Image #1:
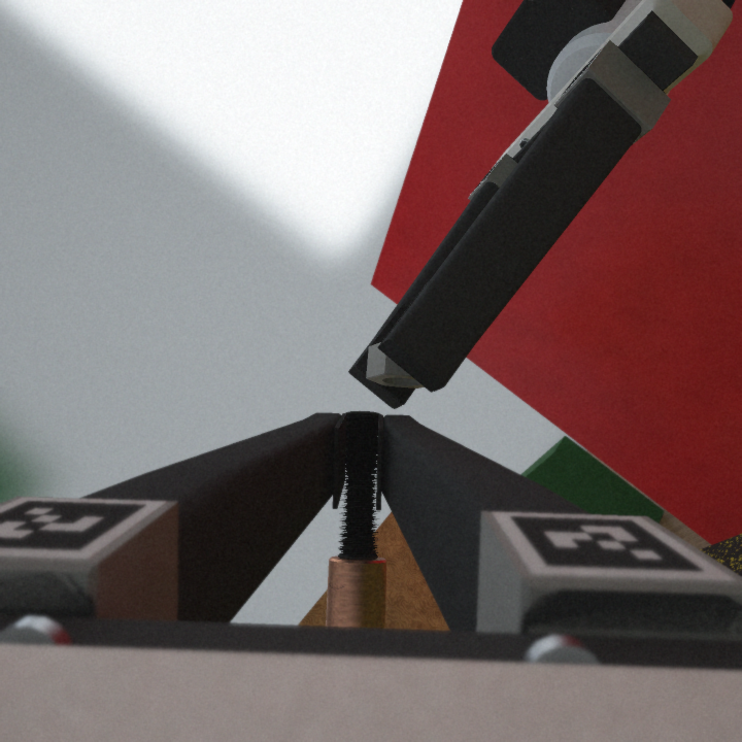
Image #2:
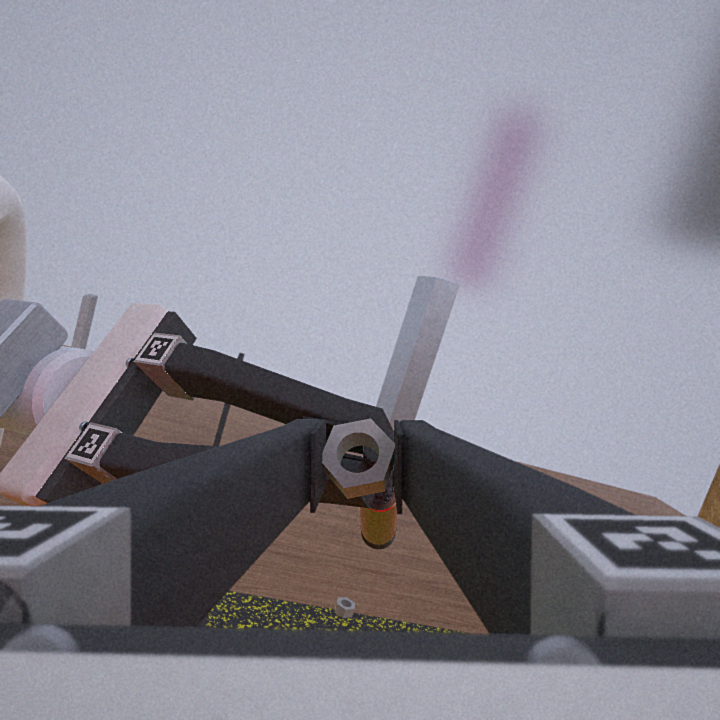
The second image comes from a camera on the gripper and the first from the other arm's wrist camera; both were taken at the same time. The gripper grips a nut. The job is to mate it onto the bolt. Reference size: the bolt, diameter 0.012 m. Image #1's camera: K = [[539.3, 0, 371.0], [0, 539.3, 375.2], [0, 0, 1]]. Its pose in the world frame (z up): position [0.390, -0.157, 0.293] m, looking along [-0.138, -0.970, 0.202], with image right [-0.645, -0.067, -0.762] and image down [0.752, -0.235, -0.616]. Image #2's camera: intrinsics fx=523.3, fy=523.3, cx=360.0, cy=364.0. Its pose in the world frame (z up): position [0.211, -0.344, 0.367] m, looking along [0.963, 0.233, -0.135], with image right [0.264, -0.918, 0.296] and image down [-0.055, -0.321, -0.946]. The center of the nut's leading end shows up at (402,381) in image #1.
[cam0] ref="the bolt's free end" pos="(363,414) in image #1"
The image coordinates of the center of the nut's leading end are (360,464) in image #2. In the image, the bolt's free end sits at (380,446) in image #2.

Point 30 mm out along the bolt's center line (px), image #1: (366,320)
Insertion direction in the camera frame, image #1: [-0.03, 0.97, -0.23]
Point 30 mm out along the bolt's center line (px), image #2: (381,402)
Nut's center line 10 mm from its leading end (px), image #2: (357,452)
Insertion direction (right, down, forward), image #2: [0.02, 0.55, 0.84]
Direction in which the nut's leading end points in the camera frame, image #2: [0.08, 0.51, 0.85]
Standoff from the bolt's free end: 9.8 mm
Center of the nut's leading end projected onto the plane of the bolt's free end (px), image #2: (361,476)
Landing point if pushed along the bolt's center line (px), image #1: (401,413)
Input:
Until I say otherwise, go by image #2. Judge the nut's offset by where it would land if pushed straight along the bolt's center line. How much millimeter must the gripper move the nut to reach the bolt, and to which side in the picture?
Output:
6.3 mm to the right
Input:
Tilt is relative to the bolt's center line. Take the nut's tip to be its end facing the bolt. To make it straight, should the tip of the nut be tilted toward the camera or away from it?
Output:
The tip should be tilted 2° toward the camera.
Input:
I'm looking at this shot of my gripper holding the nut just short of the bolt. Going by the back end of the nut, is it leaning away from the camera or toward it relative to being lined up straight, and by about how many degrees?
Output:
Toward the camera, 2°
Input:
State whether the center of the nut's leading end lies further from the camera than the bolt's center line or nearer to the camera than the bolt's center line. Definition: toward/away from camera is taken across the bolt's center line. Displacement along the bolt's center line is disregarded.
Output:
Nearer
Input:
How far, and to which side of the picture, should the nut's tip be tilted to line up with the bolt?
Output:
3° to the left
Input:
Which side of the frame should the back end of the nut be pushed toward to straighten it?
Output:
Right
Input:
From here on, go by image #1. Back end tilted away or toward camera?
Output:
toward
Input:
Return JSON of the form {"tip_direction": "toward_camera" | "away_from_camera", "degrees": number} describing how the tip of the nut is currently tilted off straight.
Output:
{"tip_direction": "away_from_camera", "degrees": 2}
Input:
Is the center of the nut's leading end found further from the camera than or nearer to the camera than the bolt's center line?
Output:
Nearer
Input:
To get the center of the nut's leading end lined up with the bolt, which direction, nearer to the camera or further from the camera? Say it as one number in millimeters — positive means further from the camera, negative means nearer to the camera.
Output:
2.4
